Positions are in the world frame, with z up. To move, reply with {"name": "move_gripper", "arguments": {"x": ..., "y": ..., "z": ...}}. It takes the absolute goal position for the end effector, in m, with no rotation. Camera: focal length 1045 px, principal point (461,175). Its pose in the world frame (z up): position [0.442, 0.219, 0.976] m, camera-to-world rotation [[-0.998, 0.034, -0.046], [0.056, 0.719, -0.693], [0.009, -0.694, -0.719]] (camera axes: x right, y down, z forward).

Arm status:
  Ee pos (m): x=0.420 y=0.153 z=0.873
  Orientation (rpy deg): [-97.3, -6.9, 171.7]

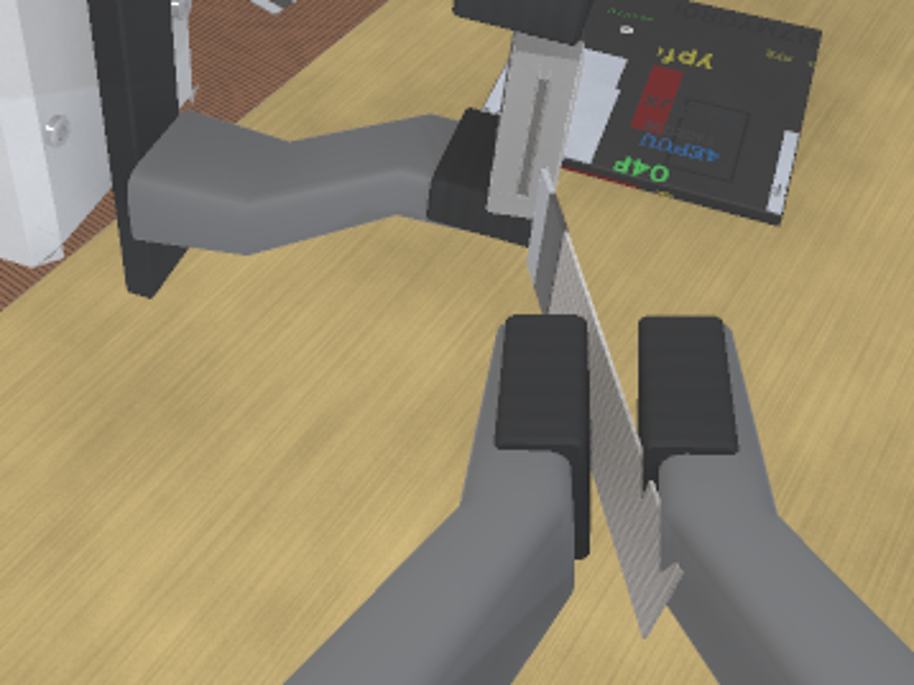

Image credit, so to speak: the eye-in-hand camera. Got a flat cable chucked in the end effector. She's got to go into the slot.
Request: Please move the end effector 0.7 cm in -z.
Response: {"name": "move_gripper", "arguments": {"x": 0.420, "y": 0.153, "z": 0.866}}
